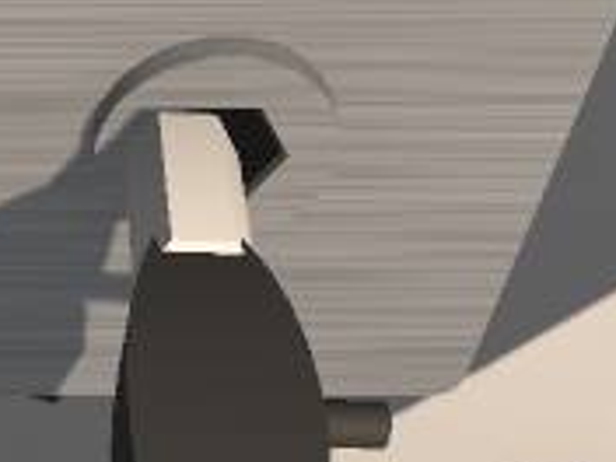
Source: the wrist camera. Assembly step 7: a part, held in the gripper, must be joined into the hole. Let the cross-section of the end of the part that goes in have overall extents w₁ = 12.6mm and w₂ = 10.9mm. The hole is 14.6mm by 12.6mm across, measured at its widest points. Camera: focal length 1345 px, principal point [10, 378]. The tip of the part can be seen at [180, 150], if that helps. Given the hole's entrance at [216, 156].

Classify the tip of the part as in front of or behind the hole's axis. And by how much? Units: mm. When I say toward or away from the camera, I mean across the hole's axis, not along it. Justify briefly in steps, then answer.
Tip at [180, 150], hole at [216, 156]
Gap along the axis ≈ 3.2 mm
Pushed straight in, it lands at [178, 130]
Its miss has a component of 31.4 px toward the viewer
Scale that way ≈ 6.73 px/mm
Offset = 31.4 / 6.73 = 4.7 mm
=> In front, 4.7 mm

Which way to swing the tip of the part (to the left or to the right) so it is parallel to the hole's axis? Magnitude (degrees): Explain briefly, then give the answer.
Tip at [180, 150]
30 mm back along its center line: [205, 365]
If it were straight, that would be at [205, 365]
The difference has a component of 0.0 px to the left
At about 10.67 px/mm, that's 0.0 / 10.67 = 0.0 mm
Its tail end leans asin(0.0 / 30) = 0° that way
=> 0°

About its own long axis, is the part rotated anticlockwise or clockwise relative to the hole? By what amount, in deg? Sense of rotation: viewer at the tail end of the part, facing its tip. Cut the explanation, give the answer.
Clockwise, 3°

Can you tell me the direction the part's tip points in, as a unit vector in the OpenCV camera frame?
[0.00, -0.78, 0.62]

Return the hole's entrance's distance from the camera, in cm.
15.5 cm

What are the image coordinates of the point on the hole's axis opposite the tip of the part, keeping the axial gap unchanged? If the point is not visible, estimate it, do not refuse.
[219, 176]
